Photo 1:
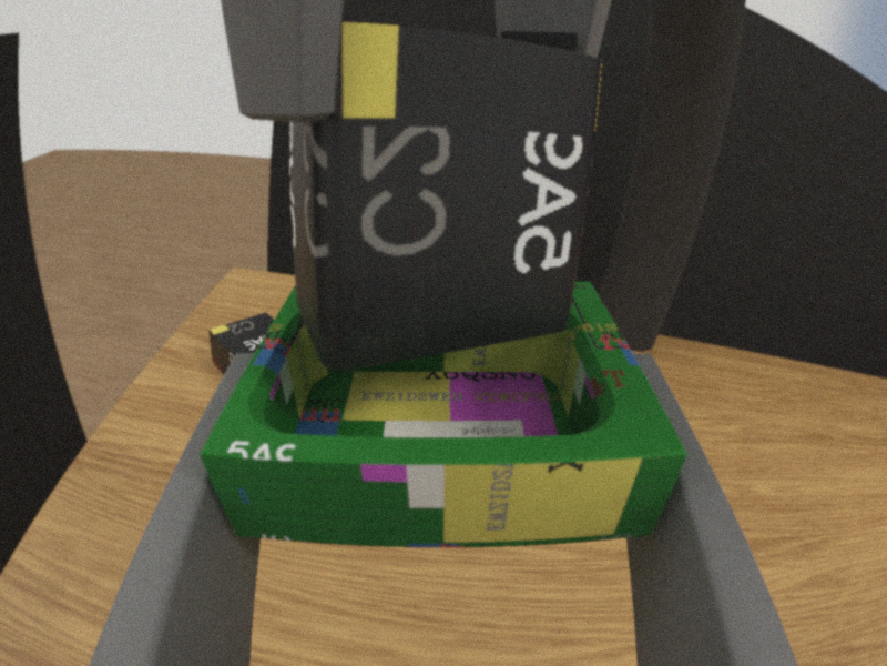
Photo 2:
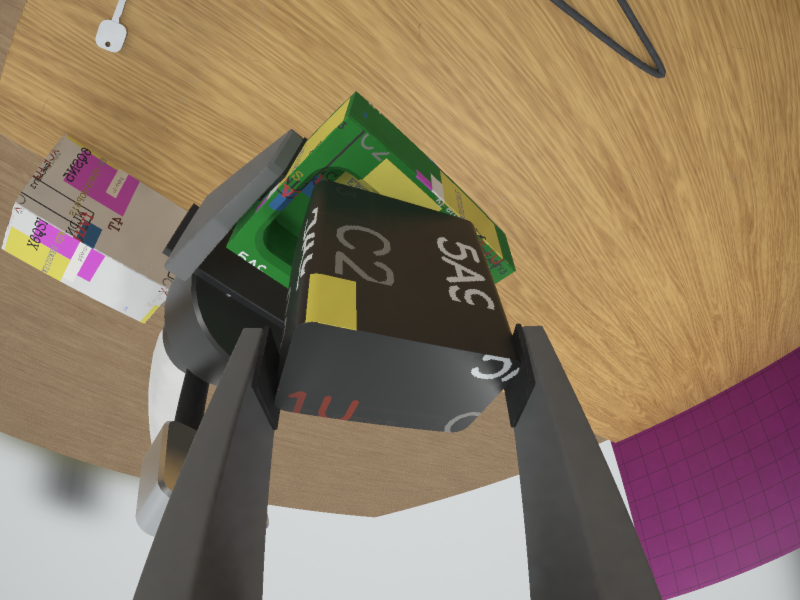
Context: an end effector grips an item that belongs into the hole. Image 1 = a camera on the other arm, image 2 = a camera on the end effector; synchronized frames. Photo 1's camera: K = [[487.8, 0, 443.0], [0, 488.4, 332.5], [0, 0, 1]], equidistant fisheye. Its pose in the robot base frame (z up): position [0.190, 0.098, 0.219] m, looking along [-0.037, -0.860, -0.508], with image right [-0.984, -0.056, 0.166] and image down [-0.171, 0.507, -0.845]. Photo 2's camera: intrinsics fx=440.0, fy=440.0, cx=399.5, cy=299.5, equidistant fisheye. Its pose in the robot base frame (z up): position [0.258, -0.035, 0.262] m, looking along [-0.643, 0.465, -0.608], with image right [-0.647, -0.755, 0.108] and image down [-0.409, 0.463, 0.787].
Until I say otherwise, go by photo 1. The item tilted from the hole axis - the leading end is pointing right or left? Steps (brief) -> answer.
Leading end at [429, 313]
30 mm back along its center line: [436, 150]
If it were straight, that would be at [427, 152]
The difference has a component of 9.7 px right
At about 6.07 px/mm, that's 9.7 / 6.07 = 1.6 mm
Its rear end leans asin(1.6 / 30) = 3° that way, so its leading end points left
Final answer: left

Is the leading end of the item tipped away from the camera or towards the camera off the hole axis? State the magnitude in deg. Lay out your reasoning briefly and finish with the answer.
If it were straight, the item would be seen about 62° from end-on
It's seen about 66° from end-on
Its rear end leans 66 - 62 = 4° away from the camera, so its leading end points towards the camera
Final answer: towards, 4°

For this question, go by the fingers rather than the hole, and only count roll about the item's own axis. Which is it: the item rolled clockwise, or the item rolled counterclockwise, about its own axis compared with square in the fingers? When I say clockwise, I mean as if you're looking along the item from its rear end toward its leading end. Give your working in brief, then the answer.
Across its leading end, its midline runs from [307, 331] to [530, 299]
Square in the fingers, that would run from [325, 351] to [504, 286]
So it's rolled about 21° clockwise
Final answer: clockwise

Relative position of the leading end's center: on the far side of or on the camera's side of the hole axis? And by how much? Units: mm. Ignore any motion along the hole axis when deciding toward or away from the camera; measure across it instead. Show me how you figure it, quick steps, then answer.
Photo 1: leading end at [429, 313], hole at [431, 355]
Photo 2: leading end at [382, 243], hole at [359, 259]
Let g be the gap along the axis, d the offset away from photo 1's camera, and s the offset to the right in photo 1
s ≈ -0.4 mm
In photo 1 it looks 7.7 mm out along the axis: 0.84 g + 0.55 d = 7.7
In photo 2 it looks -5.2 mm out along the axis: 0.64 g - 0.62 d + 0.45 s = -5.2
Solving: g = 2.3 mm, d = 10.5 mm
Final answer: far side, 10.5 mm

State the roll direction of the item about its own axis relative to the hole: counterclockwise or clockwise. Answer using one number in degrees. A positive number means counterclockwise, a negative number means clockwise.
25
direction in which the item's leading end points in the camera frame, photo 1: [-0.05, 0.89, 0.45]
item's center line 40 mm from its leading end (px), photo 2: [392, 357]
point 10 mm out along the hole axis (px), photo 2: [357, 282]
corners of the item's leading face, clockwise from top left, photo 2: [316, 177], [478, 223], [435, 297], [290, 264]
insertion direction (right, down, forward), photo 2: [0.00, -0.71, 0.71]
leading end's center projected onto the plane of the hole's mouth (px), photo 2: [382, 238]
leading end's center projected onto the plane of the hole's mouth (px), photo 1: [429, 324]

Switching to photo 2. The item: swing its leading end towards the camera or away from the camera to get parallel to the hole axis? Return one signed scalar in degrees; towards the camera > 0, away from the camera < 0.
1

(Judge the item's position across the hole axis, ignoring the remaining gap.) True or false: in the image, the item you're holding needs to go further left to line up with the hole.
True

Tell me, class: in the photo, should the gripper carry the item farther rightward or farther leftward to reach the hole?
It should carry it farther leftward.
